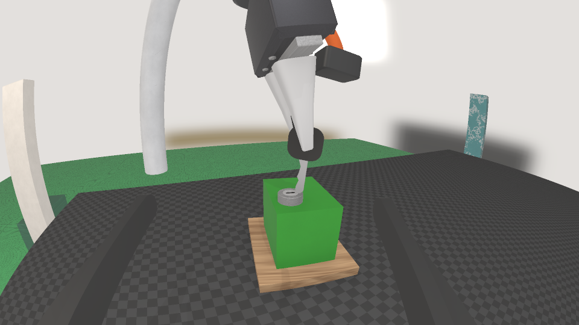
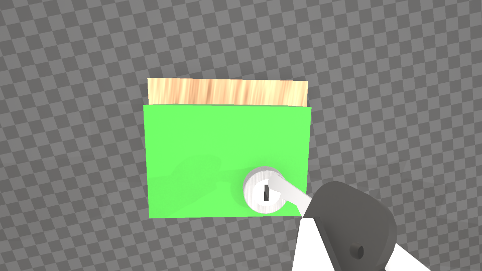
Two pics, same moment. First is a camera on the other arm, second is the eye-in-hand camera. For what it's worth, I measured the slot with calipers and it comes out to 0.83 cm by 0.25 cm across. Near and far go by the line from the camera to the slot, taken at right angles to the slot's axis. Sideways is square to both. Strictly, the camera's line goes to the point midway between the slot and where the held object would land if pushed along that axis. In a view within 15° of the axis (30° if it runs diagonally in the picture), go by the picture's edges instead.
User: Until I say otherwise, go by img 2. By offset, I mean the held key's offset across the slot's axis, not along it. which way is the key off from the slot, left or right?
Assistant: right

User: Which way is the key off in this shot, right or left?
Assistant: It's off to the right.

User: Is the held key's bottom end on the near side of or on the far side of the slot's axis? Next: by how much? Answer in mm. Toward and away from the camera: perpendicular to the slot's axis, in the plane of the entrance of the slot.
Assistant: 6 mm to the near side

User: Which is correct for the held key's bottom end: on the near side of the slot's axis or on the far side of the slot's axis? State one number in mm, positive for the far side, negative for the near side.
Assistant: -6

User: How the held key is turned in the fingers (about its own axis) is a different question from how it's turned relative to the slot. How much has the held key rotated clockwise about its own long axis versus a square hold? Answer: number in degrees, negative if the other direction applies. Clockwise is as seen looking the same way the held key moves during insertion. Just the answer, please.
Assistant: 26

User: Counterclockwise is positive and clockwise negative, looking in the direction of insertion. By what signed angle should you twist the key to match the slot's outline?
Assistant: +27°

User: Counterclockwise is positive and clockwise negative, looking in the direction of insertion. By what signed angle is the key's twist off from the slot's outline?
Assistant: -27°
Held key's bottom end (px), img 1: (298, 192)
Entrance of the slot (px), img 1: (290, 192)
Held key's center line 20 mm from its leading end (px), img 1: (301, 173)
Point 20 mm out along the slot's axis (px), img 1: (291, 171)
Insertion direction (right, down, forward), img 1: [-0.03, 0.96, 0.26]
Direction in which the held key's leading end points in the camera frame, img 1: [-0.09, 0.88, 0.47]
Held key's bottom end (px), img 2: (270, 179)
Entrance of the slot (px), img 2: (266, 192)
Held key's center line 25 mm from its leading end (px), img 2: (297, 201)
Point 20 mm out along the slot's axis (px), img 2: (274, 212)
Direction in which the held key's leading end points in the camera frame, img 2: [-0.29, -0.14, 0.95]
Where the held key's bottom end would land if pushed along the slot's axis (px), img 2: (270, 179)
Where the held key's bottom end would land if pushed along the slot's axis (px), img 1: (298, 192)

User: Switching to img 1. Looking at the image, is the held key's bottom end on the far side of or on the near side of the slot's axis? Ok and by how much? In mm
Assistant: 0 mm
